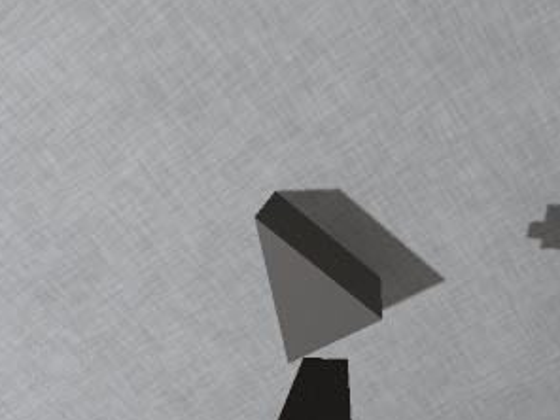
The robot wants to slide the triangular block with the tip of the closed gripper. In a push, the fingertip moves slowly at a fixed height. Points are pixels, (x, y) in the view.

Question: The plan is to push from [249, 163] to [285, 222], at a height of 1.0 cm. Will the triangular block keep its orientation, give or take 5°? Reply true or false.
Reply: true

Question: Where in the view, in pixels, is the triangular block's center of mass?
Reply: [315, 281]
